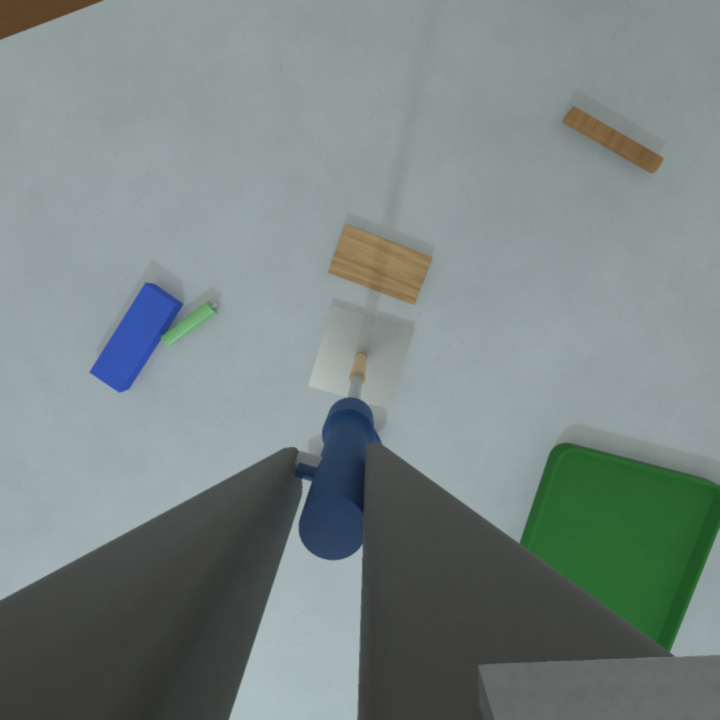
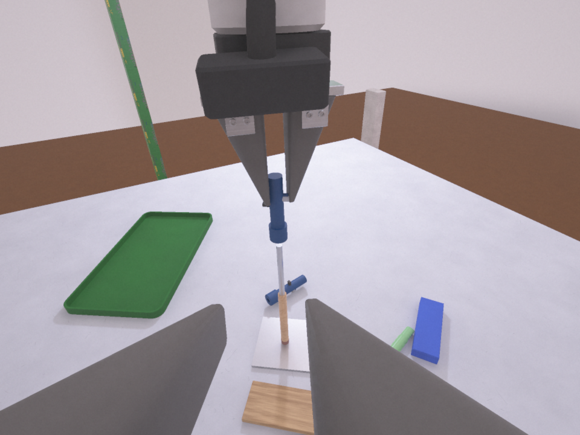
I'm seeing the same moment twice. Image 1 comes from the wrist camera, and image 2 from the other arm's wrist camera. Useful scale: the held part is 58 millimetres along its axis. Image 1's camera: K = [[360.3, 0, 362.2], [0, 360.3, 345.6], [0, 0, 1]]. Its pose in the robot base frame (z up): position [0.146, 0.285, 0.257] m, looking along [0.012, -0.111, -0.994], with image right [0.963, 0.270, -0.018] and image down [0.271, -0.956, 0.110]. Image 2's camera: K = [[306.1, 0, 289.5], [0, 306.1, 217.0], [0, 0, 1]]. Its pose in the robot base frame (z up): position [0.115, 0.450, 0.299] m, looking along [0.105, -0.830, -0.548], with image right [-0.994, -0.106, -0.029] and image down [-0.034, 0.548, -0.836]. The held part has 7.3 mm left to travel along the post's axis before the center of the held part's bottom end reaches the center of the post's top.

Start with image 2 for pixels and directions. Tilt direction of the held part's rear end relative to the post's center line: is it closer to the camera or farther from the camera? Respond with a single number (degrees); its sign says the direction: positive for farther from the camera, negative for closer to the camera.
0
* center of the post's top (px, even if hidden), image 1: (351, 413)
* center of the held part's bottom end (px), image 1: (350, 419)
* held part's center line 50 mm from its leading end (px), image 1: (336, 503)
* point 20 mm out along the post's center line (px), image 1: (348, 433)
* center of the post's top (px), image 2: (279, 245)
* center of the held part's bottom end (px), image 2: (278, 238)
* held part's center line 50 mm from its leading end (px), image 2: (275, 184)
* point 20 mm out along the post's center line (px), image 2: (277, 225)
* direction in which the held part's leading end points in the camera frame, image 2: [0.03, 0.84, 0.55]
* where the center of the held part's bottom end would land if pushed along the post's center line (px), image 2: (279, 245)
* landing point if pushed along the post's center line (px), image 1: (351, 413)
